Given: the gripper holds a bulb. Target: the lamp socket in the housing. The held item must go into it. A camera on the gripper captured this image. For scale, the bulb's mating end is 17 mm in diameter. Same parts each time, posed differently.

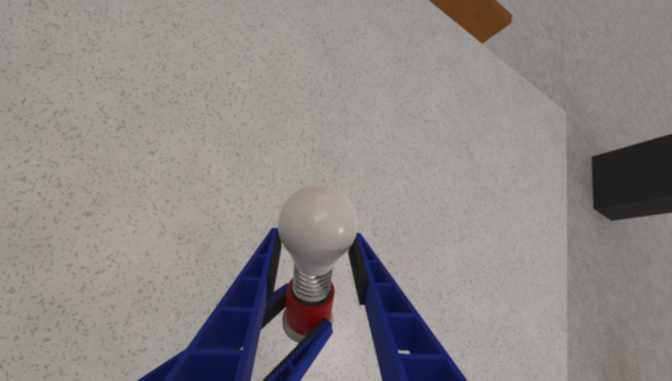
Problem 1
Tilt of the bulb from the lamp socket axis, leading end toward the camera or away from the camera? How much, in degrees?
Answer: 0°
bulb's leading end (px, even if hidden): [311, 287]
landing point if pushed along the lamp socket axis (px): [310, 289]
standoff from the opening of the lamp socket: 1.3 mm

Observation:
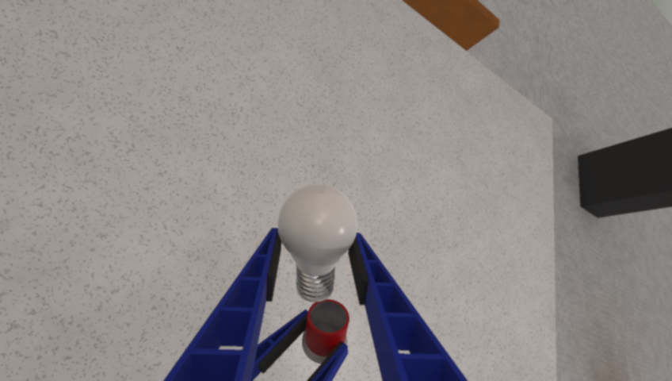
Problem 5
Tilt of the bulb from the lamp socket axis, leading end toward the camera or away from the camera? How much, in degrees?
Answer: 0°
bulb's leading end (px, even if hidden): [314, 287]
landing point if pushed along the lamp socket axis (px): [310, 326]
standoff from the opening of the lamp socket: 27.4 mm

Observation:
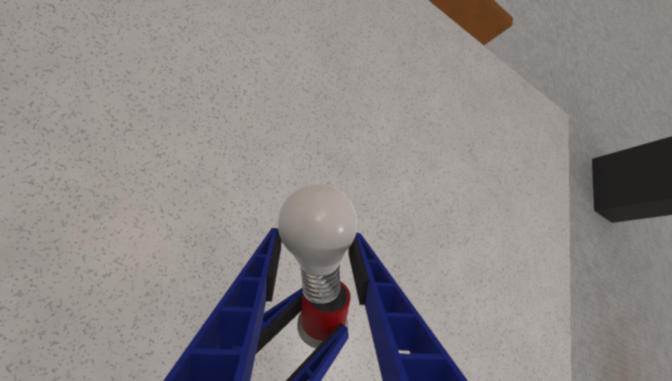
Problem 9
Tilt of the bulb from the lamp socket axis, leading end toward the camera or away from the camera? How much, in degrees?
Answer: 2° toward
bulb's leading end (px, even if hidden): [321, 289]
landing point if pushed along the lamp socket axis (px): [320, 294]
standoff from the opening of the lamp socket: 2.8 mm

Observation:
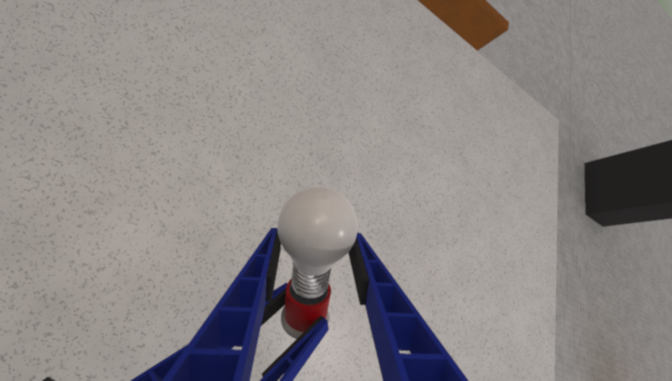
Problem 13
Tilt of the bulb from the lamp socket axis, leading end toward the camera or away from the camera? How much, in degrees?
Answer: 6° away
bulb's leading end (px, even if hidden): [309, 283]
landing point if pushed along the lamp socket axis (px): [307, 297]
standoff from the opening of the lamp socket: 9.3 mm

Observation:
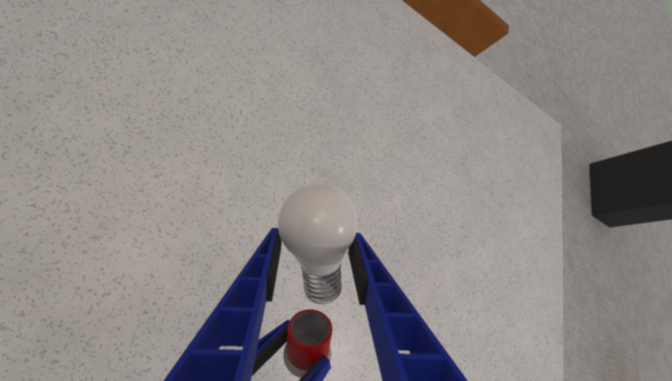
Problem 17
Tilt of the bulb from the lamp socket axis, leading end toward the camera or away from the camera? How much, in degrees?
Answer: 2° toward
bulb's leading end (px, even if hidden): [323, 290]
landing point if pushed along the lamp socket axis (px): [318, 327]
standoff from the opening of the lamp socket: 25.7 mm

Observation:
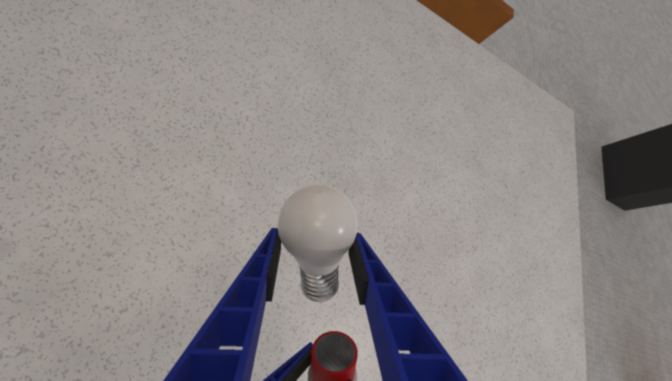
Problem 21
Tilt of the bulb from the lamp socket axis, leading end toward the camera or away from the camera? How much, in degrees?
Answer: 0°
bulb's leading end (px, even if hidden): [319, 287]
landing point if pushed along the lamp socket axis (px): [317, 327]
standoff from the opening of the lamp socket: 28.7 mm

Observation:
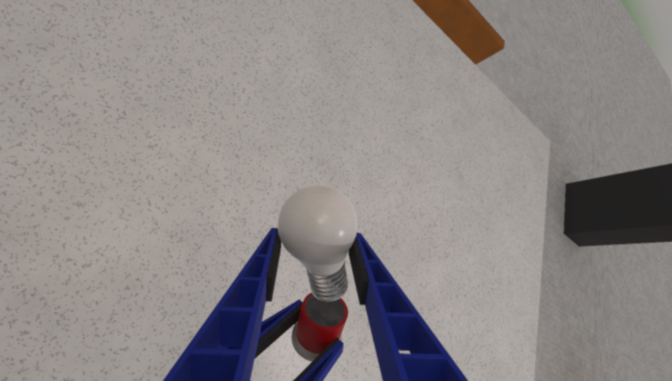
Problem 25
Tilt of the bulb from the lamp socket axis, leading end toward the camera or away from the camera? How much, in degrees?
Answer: 5° away
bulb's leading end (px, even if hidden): [329, 287]
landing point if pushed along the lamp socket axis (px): [325, 302]
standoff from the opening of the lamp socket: 10.5 mm

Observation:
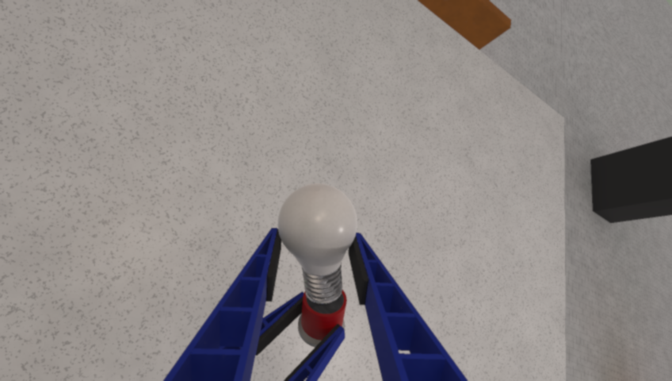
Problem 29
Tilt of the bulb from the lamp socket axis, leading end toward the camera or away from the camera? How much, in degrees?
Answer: 2° toward
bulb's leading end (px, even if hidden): [323, 290]
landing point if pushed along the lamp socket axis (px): [320, 312]
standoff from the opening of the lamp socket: 15.4 mm
